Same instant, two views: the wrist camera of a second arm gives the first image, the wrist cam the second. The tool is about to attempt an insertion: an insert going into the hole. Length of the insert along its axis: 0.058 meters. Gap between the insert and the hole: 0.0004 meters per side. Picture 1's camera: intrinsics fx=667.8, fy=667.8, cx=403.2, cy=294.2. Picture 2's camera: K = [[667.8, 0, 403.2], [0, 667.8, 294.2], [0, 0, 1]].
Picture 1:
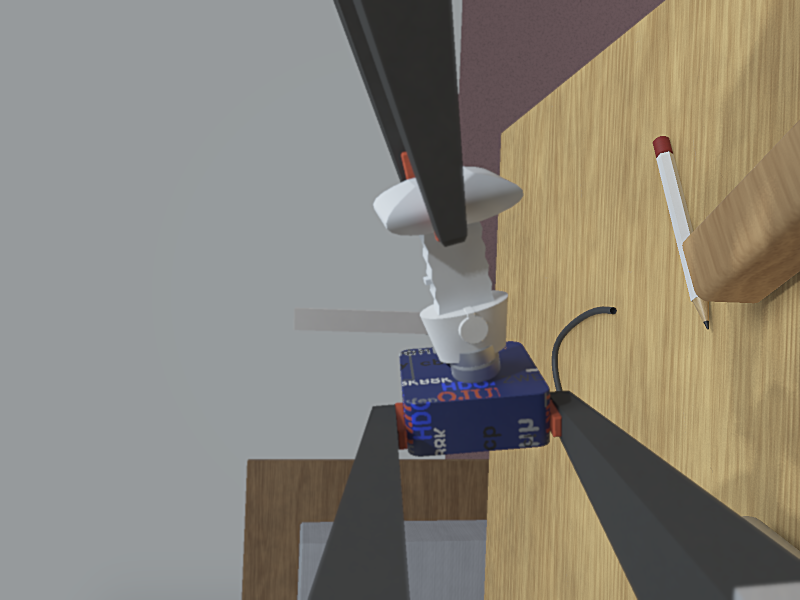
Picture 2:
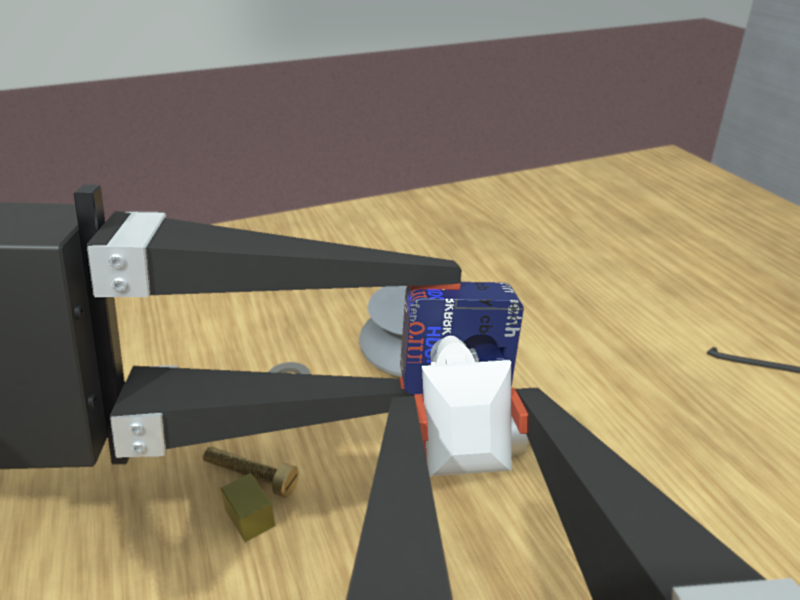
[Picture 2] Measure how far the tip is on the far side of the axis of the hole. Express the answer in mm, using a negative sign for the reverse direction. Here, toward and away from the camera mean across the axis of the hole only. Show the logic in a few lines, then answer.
Picture 2: tip at [449, 354], hole at [478, 353]
Picture 1: tip at [476, 371], hole at [471, 360]
Let g be the gap along the axis, d the offset away from picture 2's camera, and s the offset to the right in picture 2
s ≈ -10.4 mm
In picture 2 it looks -3.7 mm out along the axis: 0.53 g + 0.84 d + 0.03 s = -3.7
In picture 1 it looks -3.2 mm out along the axis: 0.93 g + 0.19 d + 0.32 s = -3.2
Solving: g = 1.1 mm, d = -4.7 mm
Answer: -4.7
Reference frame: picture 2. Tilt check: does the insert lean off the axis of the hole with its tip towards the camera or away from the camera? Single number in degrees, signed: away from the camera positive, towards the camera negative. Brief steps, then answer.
Tip at [449, 354]
50 mm back along its center line: [467, 417]
If it were straight, that would be at [477, 438]
The difference has a component of 21.8 px towards the camera
At about 2.74 px/mm, that's 21.8 / 2.74 = 8.0 mm
Its tail end leans asin(8.0 / 50) = 9° that way, so its tip points away from the camera
Answer: 9
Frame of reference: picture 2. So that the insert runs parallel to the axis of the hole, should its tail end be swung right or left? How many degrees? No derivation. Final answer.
0°
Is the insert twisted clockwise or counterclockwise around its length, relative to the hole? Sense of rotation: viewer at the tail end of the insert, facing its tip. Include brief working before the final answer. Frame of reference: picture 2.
Across its tip, its midline runs from [428, 356] to [470, 353]
Matched to the hole, that would run from [428, 353] to [470, 355]
So it's rolled about 6° counterclockwise
Answer: counterclockwise
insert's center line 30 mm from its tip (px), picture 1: [458, 275]
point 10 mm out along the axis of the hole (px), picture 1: [470, 329]
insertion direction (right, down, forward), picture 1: [0.07, 0.96, 0.28]
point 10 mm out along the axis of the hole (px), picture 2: [484, 367]
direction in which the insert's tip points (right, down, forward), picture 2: [-0.04, -0.28, 0.96]
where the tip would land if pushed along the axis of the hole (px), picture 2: [448, 353]
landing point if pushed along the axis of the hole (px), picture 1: [476, 375]
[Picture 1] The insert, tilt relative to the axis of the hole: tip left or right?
right
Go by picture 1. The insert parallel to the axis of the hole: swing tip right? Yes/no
no
